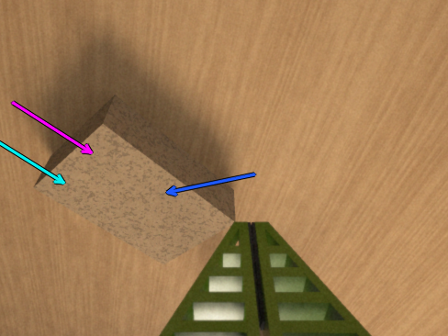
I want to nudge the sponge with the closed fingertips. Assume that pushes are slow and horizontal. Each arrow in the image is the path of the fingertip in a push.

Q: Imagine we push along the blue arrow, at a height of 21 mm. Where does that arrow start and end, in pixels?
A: From [254, 174] to [167, 192]

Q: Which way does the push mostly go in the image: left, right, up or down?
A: left

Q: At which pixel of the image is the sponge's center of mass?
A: [141, 188]

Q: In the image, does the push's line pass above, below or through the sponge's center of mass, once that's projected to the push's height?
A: Through it

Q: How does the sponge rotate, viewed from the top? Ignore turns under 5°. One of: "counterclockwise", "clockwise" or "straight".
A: straight
